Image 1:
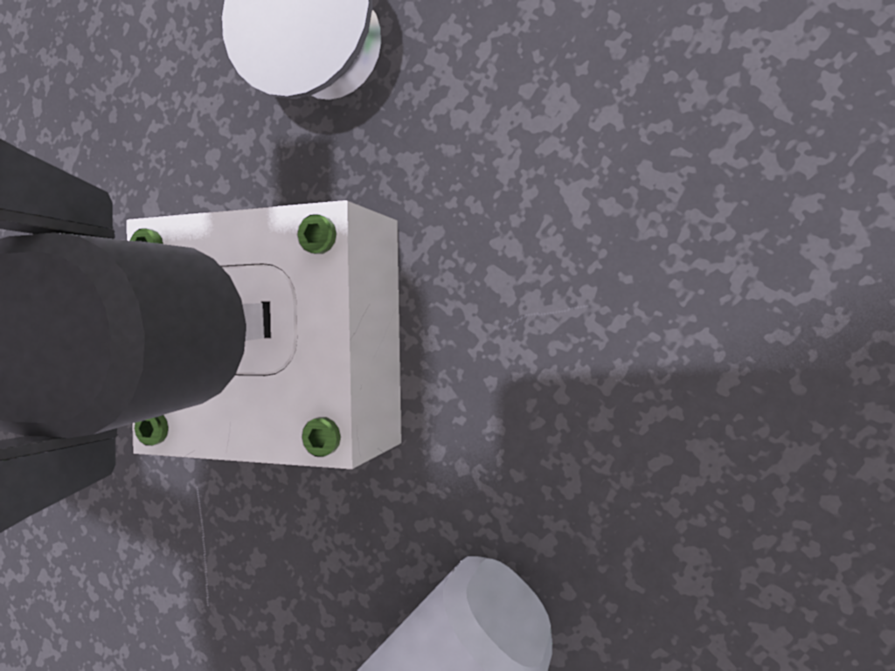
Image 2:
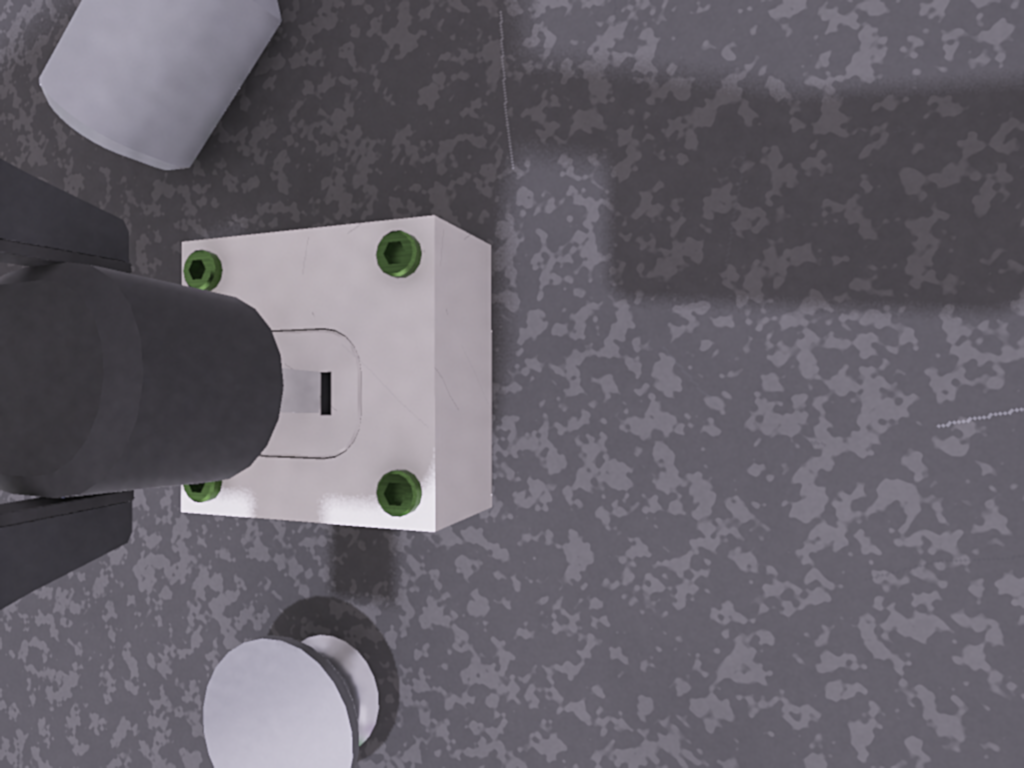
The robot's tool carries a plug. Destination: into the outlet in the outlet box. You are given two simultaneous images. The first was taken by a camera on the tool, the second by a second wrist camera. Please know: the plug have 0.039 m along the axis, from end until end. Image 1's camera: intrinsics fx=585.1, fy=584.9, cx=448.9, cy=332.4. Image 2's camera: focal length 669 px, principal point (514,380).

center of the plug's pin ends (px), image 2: (284,392)
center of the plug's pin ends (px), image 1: (230,321)
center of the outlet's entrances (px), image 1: (236,320)
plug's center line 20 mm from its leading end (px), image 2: (176,386)
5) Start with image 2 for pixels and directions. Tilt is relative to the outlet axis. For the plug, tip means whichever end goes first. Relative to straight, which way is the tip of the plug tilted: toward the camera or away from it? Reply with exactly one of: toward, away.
toward
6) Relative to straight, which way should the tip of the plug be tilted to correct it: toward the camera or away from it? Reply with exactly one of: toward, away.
away
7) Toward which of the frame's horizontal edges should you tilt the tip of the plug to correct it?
Toward the top edge
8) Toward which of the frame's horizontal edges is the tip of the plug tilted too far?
Toward the bottom edge
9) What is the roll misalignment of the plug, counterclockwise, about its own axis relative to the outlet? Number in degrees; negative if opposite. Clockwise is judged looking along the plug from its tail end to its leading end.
0
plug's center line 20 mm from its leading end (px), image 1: (146,328)
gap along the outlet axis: 1.9 mm
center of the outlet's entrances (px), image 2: (292,393)
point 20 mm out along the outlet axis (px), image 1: (151,321)
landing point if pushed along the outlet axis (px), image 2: (292,392)
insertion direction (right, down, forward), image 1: [0.31, -0.03, 0.95]
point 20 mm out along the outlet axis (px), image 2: (192,394)
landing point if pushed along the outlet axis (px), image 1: (236,321)
